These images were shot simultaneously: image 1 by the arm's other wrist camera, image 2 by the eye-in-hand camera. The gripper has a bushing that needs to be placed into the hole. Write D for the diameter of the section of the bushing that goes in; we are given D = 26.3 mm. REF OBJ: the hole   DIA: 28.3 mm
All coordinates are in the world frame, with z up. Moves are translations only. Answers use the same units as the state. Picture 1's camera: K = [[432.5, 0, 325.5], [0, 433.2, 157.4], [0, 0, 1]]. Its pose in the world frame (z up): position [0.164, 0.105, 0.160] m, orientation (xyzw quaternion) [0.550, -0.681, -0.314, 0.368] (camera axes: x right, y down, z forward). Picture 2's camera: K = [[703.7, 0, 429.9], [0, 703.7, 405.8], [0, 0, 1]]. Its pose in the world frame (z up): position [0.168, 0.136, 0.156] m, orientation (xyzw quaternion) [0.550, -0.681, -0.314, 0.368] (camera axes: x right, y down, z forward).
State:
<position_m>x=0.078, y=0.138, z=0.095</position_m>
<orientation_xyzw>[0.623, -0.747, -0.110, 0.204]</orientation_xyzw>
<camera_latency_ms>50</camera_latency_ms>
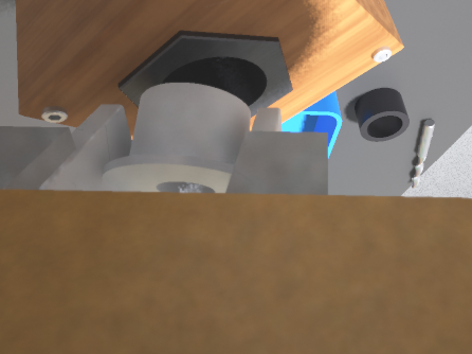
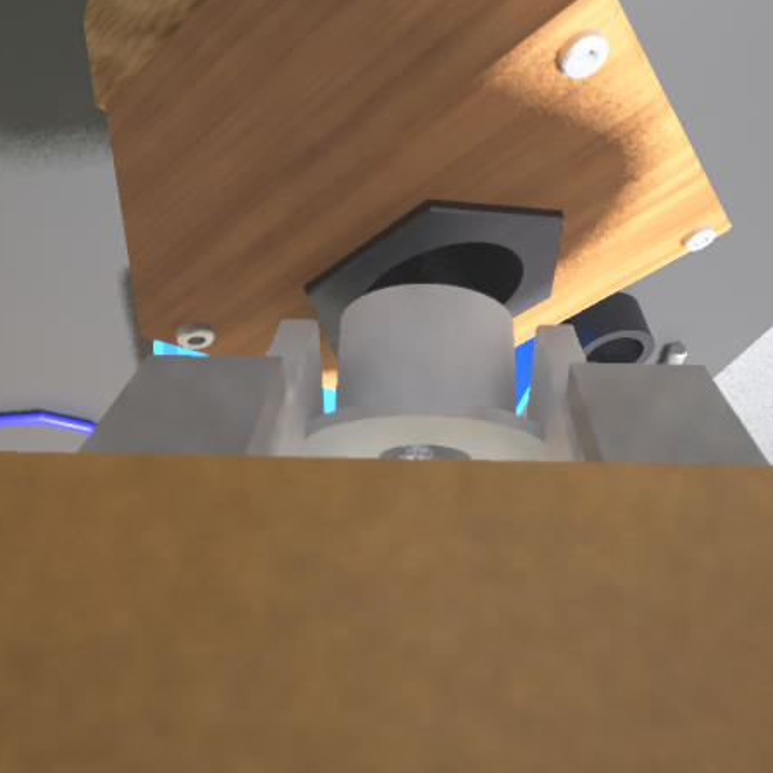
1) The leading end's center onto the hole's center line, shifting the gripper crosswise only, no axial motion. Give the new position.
x=0.073, y=0.134, z=0.093
